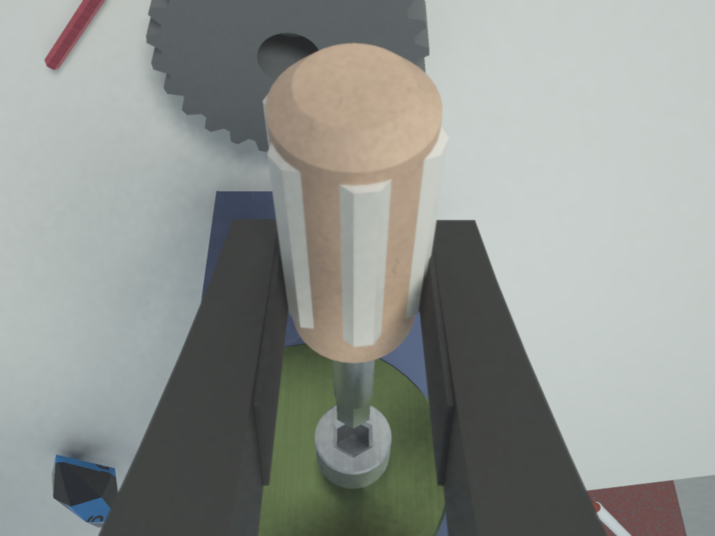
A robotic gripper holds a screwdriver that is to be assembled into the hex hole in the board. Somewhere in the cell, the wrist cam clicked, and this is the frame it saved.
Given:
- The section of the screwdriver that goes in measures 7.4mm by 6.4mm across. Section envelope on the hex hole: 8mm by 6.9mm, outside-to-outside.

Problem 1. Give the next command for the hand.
It's lined up and straight, so slide it straight in.
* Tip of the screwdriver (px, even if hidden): (353, 411)
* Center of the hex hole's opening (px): (353, 436)
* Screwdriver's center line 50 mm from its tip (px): (353, 273)
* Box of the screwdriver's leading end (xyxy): [339, 398, 367, 426]
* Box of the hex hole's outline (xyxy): [336, 419, 369, 452]
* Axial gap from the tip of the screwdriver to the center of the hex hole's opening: 13.0 mm
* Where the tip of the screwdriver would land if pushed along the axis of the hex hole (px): (353, 436)
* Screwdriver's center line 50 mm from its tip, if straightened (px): (354, 273)
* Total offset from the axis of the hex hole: 0.0 mm
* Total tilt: 0°
